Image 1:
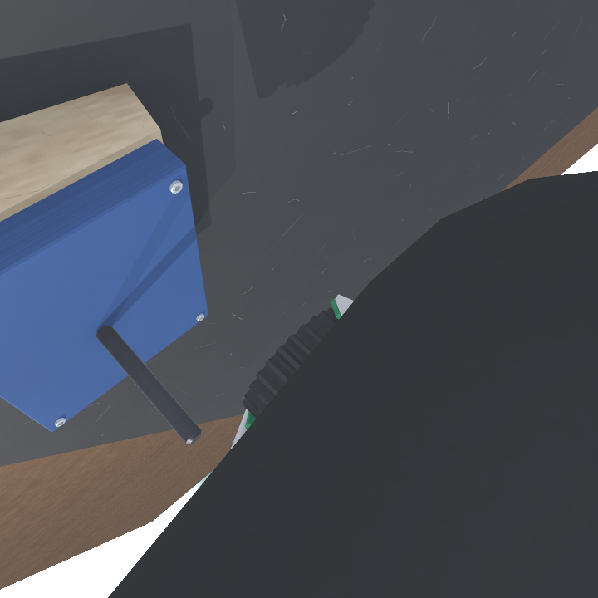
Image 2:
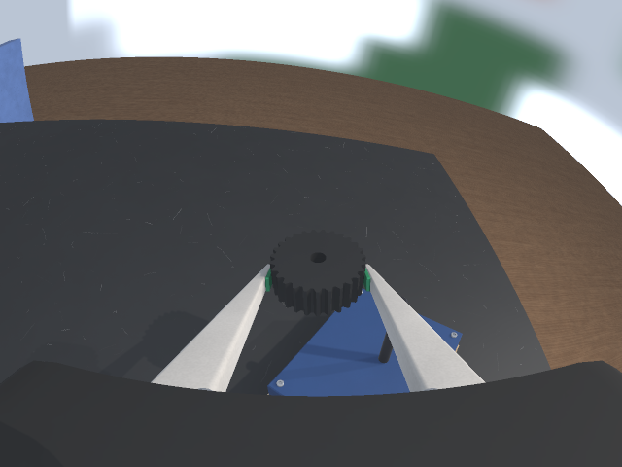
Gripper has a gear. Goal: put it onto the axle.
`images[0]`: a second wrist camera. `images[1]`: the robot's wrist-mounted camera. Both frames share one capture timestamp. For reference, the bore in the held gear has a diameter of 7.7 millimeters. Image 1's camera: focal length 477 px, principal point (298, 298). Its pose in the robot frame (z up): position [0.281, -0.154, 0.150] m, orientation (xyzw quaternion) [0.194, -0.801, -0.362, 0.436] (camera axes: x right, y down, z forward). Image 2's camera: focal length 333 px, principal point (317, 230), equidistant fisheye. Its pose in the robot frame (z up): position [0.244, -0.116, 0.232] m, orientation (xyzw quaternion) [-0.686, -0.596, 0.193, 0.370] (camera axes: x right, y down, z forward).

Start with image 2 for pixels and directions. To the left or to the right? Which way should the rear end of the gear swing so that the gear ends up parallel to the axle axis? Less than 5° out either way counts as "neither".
neither
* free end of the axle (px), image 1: (196, 439)
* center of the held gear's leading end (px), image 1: (291, 358)
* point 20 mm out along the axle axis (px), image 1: (233, 483)
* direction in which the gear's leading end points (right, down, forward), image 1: [-0.71, -0.63, 0.29]
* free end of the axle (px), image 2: (401, 299)
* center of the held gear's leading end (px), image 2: (317, 281)
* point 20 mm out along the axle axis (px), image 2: (410, 270)
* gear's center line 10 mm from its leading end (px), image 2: (317, 266)
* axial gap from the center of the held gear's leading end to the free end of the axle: 4.9 mm
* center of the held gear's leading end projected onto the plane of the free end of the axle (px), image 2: (317, 288)
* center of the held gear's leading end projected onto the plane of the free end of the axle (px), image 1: (282, 348)

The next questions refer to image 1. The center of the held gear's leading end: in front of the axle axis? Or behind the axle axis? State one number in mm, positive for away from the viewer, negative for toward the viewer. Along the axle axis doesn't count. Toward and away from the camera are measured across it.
-9.6
